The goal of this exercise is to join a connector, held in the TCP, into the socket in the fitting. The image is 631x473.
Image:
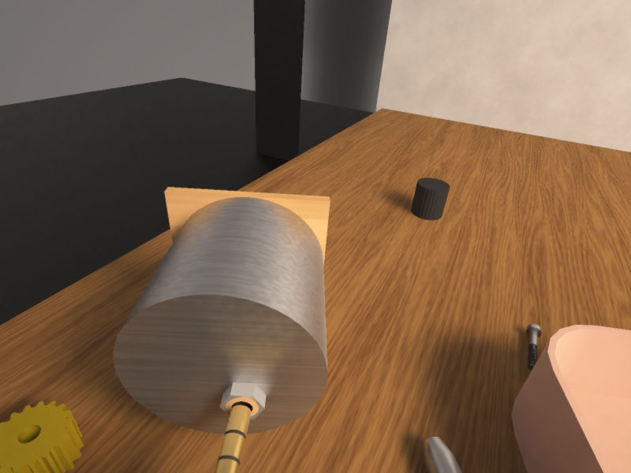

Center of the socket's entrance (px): (242, 407)
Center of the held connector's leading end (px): (241, 408)
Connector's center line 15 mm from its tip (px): (230, 456)
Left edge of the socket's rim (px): (231, 406)
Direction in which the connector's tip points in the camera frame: [0.05, -0.50, 0.86]
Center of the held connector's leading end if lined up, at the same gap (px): (242, 408)
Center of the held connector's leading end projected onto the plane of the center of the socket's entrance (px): (242, 408)

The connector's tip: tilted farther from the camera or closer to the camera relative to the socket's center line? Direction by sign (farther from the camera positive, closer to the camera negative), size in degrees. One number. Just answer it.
0.9

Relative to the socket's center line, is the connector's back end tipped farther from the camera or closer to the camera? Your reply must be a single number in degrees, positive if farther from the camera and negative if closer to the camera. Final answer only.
-0.9

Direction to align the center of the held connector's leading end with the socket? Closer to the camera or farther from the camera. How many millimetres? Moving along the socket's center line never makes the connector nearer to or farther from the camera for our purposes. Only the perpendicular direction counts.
Closer, 0.2 mm

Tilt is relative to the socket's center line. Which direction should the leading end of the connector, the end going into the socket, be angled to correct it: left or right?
left
